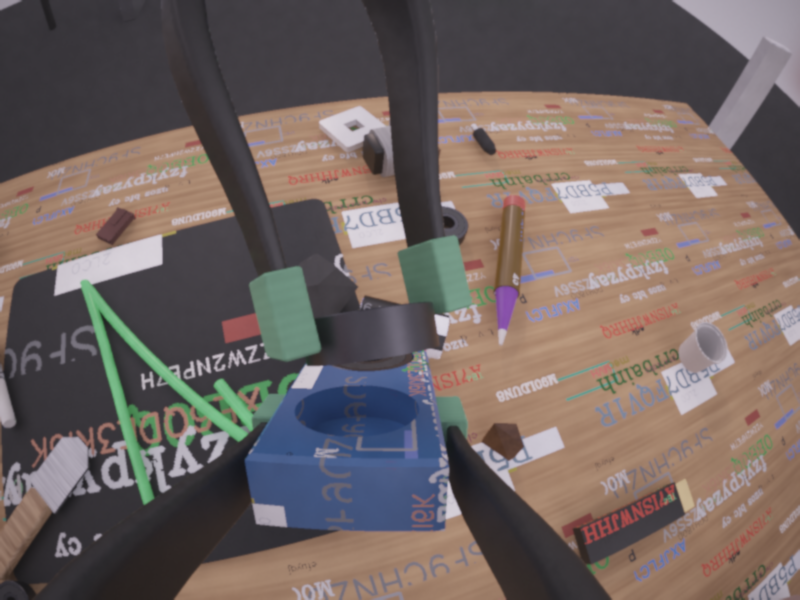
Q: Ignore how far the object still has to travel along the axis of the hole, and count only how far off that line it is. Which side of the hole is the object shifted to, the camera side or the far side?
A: The camera side, 6.4 mm.
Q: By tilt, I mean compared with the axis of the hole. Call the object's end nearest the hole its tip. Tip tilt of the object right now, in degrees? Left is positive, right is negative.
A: -8°
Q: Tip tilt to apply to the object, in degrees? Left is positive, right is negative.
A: +8°
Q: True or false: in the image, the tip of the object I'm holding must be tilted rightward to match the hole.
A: False
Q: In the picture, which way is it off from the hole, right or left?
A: right
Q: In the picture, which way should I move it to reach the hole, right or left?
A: left
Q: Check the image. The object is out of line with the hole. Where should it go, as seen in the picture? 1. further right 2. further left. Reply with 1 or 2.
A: 2
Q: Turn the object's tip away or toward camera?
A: away
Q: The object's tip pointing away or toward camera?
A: toward
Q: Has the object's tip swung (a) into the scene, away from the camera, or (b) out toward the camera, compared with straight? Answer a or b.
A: b
